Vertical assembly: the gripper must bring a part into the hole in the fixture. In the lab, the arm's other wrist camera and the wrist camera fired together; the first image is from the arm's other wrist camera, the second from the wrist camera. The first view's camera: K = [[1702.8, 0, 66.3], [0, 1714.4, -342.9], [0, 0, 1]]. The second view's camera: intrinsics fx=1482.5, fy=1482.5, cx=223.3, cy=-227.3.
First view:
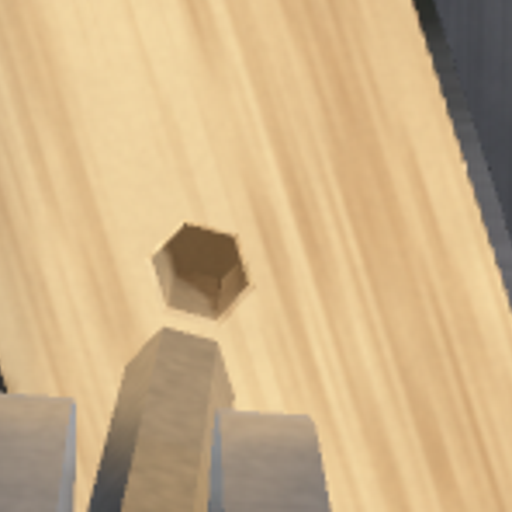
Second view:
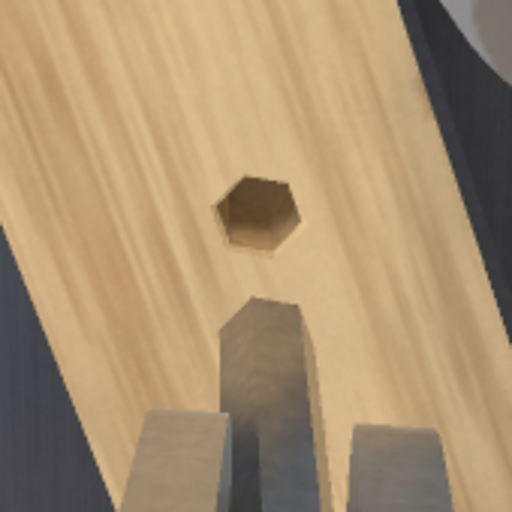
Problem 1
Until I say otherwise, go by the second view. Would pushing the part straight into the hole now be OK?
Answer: Yes. It's lined up and straight, so guide it straight in.
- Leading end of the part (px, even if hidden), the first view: [180, 377]
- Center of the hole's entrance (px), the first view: [199, 273]
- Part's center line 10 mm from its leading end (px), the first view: [166, 450]
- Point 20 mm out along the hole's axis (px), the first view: [176, 390]
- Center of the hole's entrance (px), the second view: [259, 216]
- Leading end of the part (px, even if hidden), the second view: [266, 335]
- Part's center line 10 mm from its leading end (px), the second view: [272, 418]
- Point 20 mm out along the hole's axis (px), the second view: [268, 349]
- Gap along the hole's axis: 18 mm
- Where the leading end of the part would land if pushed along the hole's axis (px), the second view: [258, 216]
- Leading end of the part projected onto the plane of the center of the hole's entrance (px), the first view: [200, 273]
